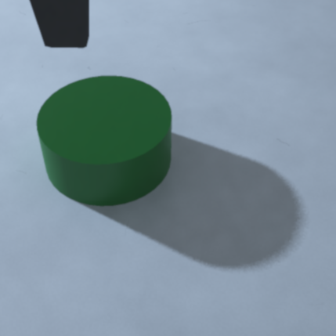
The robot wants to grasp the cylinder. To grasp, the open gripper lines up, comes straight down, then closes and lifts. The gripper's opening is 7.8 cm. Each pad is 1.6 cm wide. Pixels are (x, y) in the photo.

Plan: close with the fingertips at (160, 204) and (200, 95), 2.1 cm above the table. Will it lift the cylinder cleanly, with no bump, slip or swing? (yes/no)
no
